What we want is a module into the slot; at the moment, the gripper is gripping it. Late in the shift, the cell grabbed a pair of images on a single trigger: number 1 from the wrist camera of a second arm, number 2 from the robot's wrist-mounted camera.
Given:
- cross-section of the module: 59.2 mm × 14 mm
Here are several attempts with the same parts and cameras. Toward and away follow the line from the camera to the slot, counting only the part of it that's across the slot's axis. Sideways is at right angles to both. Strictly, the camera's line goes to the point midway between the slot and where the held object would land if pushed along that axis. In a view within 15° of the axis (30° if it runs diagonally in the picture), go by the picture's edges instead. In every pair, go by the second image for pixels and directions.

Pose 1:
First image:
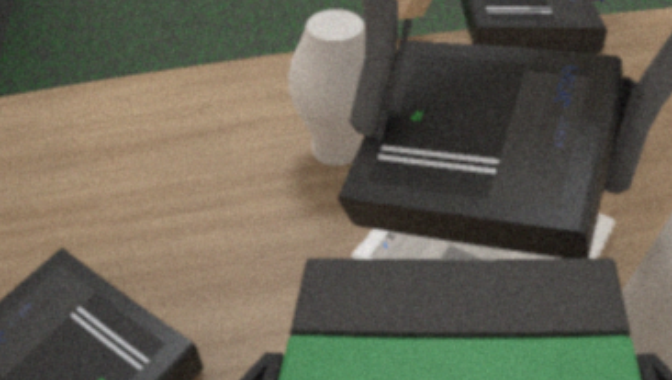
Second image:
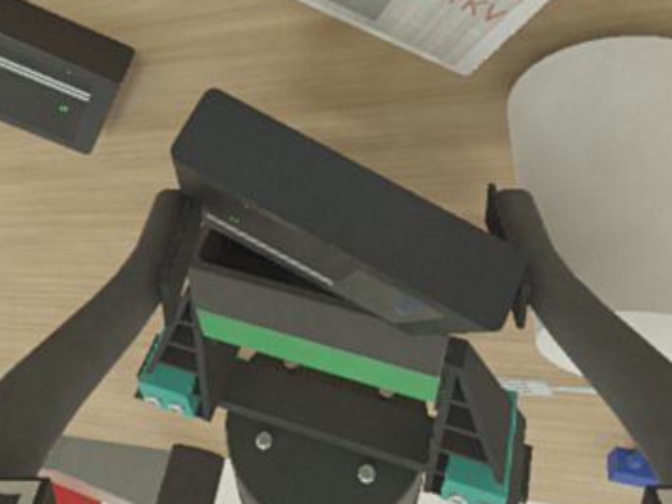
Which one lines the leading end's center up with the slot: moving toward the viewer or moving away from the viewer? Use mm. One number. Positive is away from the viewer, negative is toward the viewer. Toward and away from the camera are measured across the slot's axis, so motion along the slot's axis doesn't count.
+4
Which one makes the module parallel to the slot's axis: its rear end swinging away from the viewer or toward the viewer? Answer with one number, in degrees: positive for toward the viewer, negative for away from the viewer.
-26
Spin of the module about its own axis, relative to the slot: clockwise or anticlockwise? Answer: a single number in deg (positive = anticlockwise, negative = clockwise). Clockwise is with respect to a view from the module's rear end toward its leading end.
-9
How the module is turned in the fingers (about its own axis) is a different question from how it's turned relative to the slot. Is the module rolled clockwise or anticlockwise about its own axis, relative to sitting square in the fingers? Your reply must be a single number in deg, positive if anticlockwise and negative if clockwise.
-27
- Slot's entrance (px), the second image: [321, 264]
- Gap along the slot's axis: 15 mm

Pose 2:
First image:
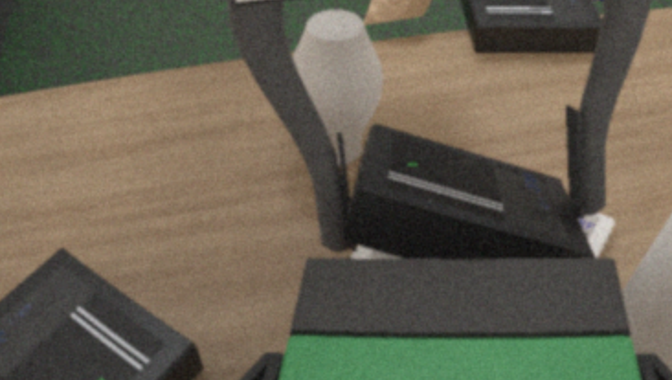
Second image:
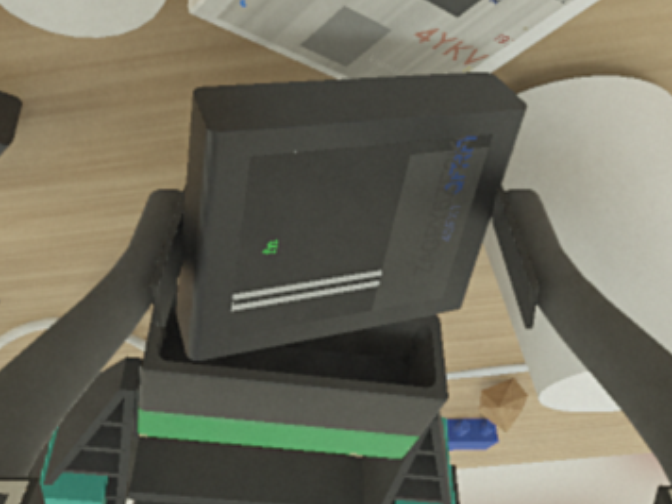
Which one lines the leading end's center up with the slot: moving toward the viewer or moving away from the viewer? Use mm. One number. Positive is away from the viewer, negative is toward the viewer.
-1
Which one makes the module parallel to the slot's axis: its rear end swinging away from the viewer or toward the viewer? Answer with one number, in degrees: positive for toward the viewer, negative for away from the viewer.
+14
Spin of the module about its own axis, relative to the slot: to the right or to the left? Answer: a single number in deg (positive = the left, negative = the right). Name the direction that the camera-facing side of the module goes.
-19
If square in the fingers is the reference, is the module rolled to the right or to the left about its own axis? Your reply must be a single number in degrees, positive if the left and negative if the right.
-22
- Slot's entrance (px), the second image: [301, 340]
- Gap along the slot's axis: 14 mm

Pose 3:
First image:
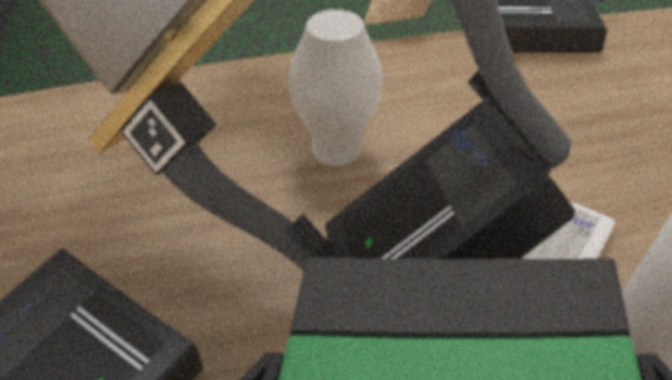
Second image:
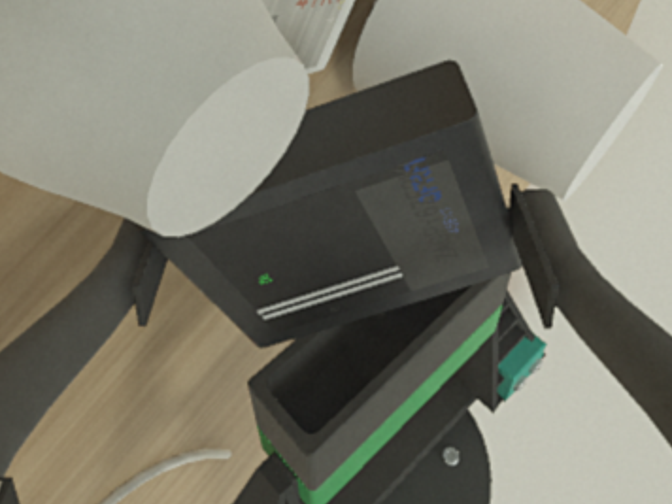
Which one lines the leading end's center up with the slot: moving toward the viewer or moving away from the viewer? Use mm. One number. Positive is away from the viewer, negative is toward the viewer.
-3
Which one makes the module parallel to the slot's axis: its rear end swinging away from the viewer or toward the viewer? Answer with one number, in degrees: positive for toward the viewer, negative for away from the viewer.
-5
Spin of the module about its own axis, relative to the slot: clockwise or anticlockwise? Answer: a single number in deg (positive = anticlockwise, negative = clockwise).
-34
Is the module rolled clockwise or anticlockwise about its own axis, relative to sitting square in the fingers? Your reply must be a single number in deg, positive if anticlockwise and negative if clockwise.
+10
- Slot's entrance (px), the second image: [390, 314]
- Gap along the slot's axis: 9 mm

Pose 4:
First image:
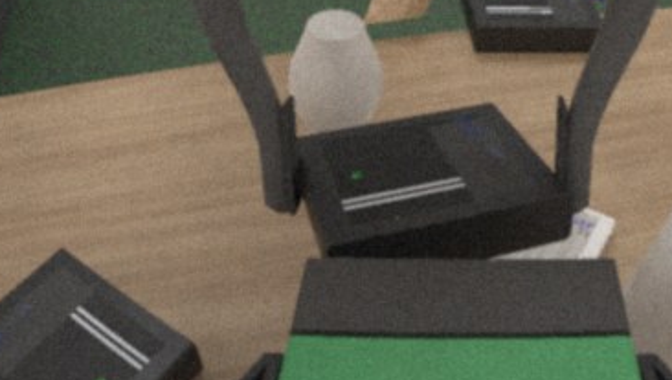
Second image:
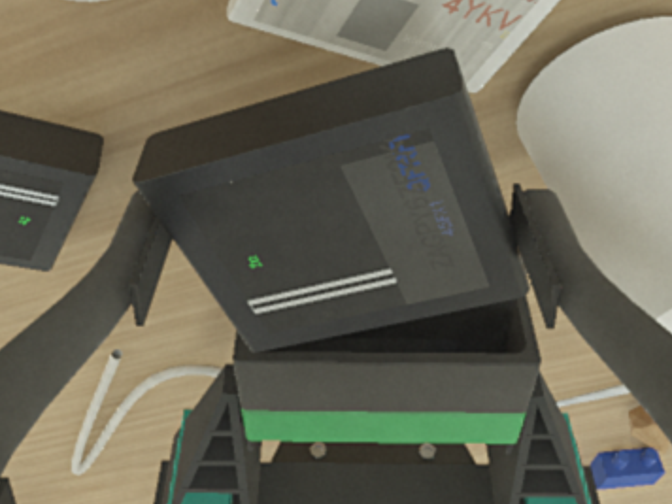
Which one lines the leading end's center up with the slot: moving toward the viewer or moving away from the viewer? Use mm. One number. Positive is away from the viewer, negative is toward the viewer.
+3
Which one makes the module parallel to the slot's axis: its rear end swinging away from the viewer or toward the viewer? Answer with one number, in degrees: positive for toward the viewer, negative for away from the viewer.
+3
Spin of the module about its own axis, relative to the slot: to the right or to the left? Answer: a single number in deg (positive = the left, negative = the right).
0
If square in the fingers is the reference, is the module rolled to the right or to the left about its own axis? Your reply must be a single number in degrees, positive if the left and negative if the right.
+1
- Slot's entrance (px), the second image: [384, 321]
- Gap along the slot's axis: 13 mm
